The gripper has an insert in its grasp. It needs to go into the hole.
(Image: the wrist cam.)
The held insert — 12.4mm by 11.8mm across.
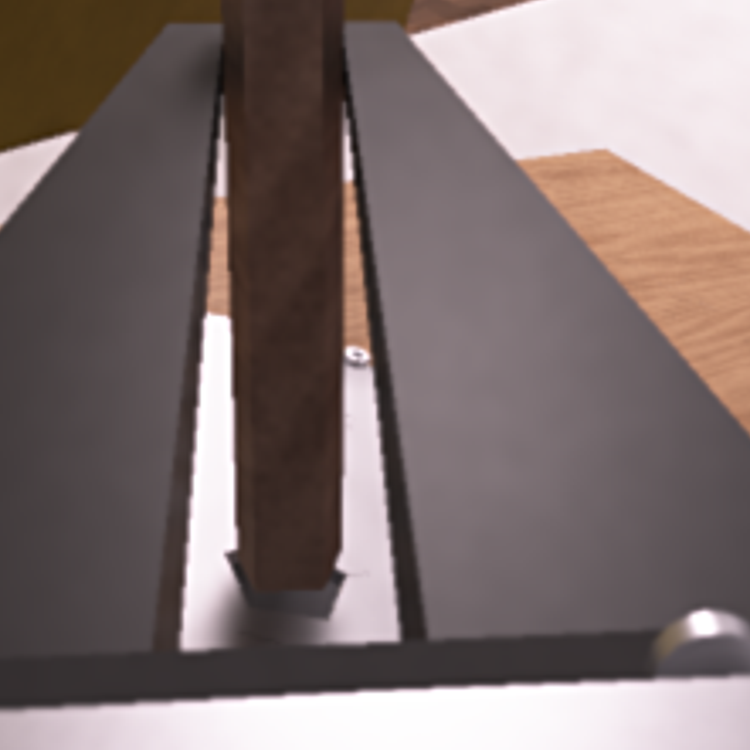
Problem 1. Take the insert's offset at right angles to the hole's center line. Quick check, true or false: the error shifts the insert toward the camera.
True

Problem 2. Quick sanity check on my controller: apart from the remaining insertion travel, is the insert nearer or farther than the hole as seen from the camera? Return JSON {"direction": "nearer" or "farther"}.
{"direction": "nearer"}

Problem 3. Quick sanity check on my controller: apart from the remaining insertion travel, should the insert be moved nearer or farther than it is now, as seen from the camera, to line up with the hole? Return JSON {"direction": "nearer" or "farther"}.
{"direction": "farther"}

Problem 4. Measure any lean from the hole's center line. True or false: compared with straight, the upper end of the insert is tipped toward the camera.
True

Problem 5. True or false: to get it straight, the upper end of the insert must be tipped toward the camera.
False

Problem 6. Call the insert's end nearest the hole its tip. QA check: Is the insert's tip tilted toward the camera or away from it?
The tip is tilted 4° away from the camera.

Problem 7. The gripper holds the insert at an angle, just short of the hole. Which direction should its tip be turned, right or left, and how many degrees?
Left, 16 degrees

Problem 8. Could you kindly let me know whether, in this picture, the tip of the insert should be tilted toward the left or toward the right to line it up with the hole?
The tip should be tilted toward the left.

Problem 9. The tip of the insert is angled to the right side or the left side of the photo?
It is angled to the right side.
